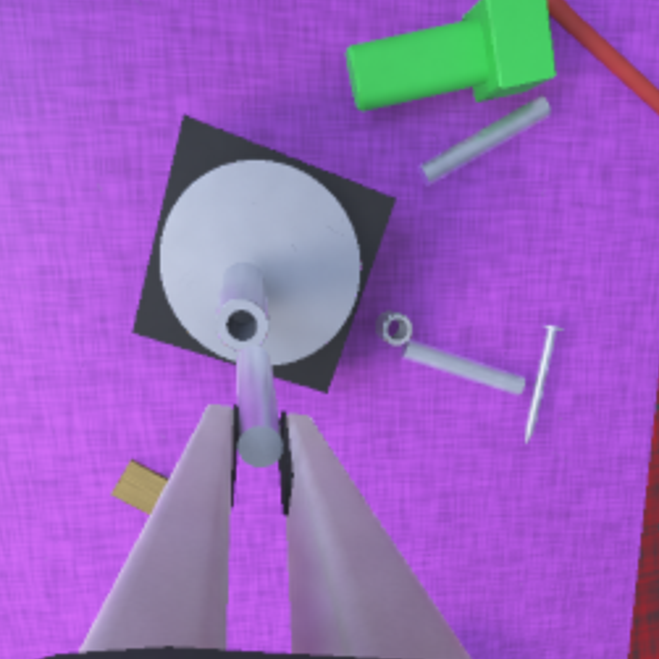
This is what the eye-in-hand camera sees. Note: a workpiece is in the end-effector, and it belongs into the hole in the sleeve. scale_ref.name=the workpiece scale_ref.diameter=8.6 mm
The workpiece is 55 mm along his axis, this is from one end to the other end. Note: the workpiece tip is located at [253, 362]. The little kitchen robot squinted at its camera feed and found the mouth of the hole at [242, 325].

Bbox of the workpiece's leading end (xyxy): [236, 345, 270, 379]
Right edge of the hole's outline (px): [258, 325]
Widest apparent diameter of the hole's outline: 32 px
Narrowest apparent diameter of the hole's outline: 31 px
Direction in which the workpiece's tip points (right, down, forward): [-0.16, -0.48, 0.87]
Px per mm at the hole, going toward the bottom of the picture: 3.5
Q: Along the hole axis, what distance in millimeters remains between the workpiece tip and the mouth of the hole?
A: Unclear from nearly end-on: probably 25 to 49 mm. A look from the side would settle it.
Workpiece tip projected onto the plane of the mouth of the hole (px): [253, 331]
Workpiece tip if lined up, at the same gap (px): [241, 356]
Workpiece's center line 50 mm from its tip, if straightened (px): [254, 437]
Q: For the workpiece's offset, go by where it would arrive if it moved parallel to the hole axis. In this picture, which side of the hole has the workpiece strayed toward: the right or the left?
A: It has strayed toward the right.
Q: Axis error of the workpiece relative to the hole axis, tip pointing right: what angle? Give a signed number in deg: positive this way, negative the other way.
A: -1
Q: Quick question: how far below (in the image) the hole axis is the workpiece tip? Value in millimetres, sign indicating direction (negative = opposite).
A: 1.7
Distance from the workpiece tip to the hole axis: 3.5 mm
